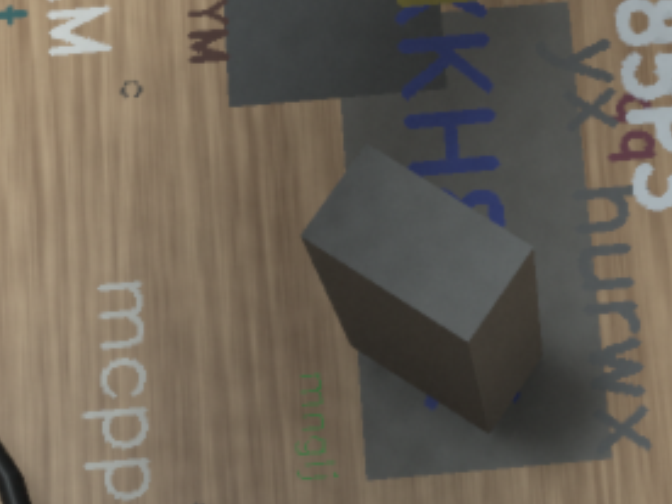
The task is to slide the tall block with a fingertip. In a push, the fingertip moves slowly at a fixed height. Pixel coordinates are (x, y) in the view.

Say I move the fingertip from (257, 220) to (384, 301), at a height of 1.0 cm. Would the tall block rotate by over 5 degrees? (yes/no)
no
